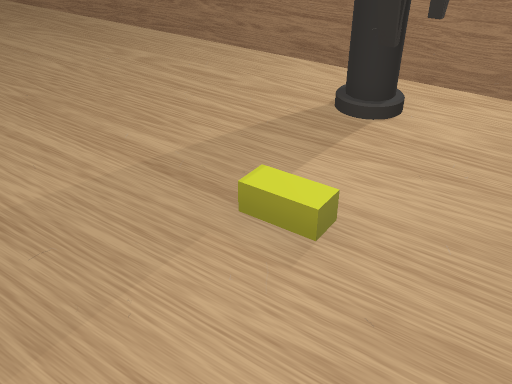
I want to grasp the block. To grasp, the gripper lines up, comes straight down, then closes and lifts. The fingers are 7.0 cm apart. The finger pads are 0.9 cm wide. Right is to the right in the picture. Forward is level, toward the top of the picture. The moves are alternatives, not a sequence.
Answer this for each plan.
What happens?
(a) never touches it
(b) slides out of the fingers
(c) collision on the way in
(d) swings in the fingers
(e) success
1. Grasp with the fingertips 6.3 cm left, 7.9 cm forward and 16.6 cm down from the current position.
e
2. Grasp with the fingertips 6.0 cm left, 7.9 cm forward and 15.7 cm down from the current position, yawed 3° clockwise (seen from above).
e
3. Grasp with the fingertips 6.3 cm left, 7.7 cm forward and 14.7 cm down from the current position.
a
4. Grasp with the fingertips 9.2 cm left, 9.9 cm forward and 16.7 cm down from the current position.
e
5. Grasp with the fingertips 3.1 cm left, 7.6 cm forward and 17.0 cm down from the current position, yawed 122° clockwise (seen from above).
b
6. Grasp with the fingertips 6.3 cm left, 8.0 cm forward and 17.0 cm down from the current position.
e
